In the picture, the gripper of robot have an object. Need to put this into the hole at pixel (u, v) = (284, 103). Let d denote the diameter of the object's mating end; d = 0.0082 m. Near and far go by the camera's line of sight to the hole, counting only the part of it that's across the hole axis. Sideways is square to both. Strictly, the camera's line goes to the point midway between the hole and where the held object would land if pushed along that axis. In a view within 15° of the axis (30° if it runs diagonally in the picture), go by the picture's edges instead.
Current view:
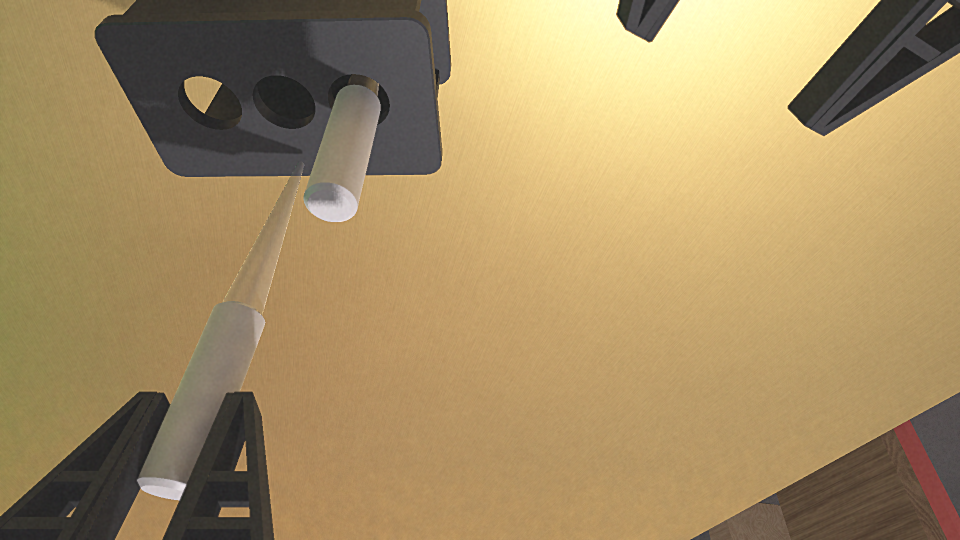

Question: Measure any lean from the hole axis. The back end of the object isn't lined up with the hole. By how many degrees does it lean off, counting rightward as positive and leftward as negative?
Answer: -2°
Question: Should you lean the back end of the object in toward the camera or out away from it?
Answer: toward
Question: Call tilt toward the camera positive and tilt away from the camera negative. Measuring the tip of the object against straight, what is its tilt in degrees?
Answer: +6°
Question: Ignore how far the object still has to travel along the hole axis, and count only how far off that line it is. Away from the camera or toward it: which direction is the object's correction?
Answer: Toward the camera.
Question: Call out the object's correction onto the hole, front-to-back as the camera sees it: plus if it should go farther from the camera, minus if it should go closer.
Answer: -12.0 mm
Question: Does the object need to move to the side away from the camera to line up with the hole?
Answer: No
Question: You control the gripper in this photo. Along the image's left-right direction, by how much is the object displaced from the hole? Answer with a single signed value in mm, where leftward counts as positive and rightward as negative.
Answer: -8.5 mm
